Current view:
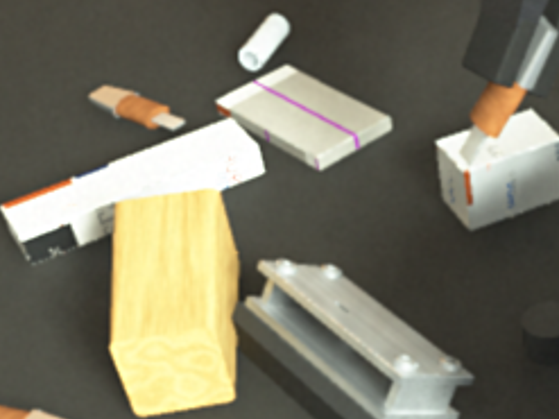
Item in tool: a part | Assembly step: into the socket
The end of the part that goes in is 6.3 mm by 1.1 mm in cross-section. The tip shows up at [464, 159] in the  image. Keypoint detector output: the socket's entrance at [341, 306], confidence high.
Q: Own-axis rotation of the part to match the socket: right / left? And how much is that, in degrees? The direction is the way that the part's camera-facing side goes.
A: Hard to tell from this view: probably between 10° left and 38° right. I'd look again from closer, or from another side.

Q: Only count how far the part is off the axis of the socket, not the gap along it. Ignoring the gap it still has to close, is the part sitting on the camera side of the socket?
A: No

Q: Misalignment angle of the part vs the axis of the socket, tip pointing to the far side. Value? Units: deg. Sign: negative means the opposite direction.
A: 14

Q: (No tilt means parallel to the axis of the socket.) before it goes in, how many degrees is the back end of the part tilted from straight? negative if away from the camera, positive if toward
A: +14°

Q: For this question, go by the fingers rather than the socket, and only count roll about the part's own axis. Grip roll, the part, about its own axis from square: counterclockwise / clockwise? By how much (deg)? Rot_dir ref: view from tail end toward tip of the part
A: Can't tell exactly from this view: probably between 23° clockwise and 25° counterclockwise. I'd look again from closer, or from another side.

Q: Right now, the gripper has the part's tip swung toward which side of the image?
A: Left

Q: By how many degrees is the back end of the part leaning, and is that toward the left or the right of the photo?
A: 8°, toward the right.
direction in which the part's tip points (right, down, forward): [-0.49, 0.71, 0.51]
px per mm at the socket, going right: 3.6
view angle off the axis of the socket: 72°
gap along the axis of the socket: 48.8 mm
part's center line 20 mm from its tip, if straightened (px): [490, 93]
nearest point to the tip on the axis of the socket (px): [401, 146]
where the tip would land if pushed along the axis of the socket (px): [404, 310]
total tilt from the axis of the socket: 16°
